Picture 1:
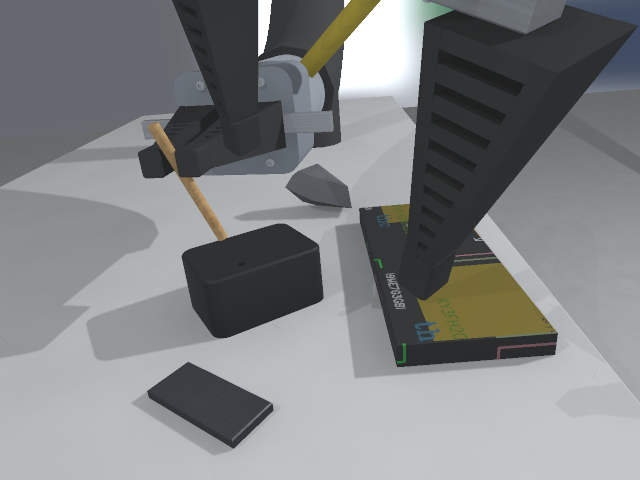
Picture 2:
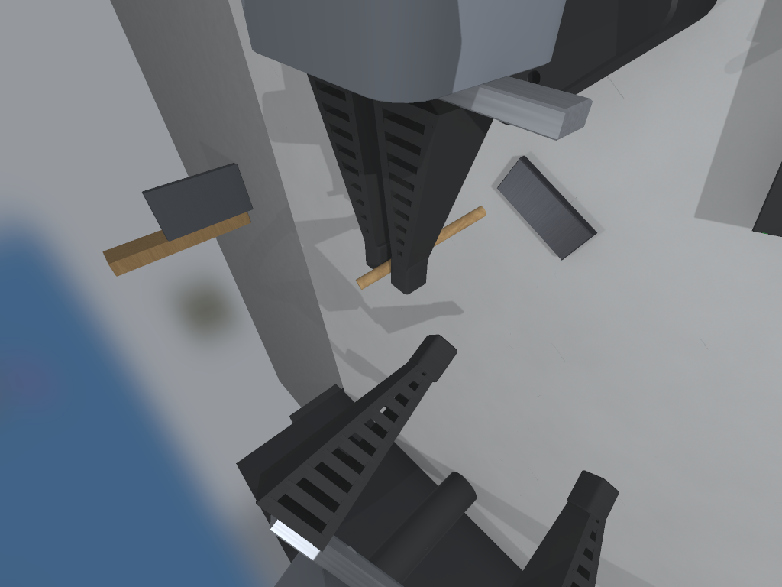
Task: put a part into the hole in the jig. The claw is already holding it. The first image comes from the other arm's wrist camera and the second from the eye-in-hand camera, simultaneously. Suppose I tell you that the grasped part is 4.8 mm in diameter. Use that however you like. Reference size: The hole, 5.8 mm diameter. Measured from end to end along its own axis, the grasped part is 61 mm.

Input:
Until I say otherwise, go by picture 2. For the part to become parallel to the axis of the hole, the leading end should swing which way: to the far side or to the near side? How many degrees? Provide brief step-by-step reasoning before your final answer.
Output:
If it were straight, the part would be seen about 45° from end-on
It's seen about 66° from end-on
Its tail end leans 66 - 45 = 21° to the far side, so its leading end points to the near side
=> 21 degrees to the far side
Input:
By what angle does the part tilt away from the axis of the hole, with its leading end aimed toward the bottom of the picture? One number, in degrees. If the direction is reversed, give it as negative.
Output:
-5
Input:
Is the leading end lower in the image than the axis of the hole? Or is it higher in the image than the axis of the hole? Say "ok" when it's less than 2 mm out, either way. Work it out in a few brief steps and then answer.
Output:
Leading end at [482, 211], hole at [533, 78]
Gap along the axis ≈ 35.9 mm
Pushed straight in, it lands at [532, 183]
Its miss has a component of 95.1 px toward the bottom of the picture
Scale that way ≈ 2.38 px/mm
Offset = 95.1 / 2.38 = 40.0 mm
=> lower
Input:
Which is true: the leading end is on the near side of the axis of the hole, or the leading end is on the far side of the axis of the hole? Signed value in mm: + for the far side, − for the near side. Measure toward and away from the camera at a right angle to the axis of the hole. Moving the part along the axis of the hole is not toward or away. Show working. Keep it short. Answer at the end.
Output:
Picture 2: leading end at [482, 211], hole at [533, 78]
Picture 1: leading end at [222, 237], hole at [240, 264]
Let g be the gap along the axis, d the offset away from picture 2's camera, and s the offset downward in picture 2
s ≈ 40.0 mm
In picture 2 it looks 26.4 mm out along the axis: 0.55 g + 0.82 d - 0.16 s = 26.4
In picture 1 it looks 13.7 mm out along the axis: 0.9 g - 0.1 d - 0.42 s = 13.7
Solving: g = 35.7 mm, d = 16.1 mm
=> 16.1
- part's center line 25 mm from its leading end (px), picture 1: [196, 195]
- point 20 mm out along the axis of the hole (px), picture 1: [235, 232]
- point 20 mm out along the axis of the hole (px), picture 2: [503, 88]
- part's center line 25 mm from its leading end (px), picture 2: [433, 240]
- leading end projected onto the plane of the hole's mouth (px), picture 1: [234, 303]
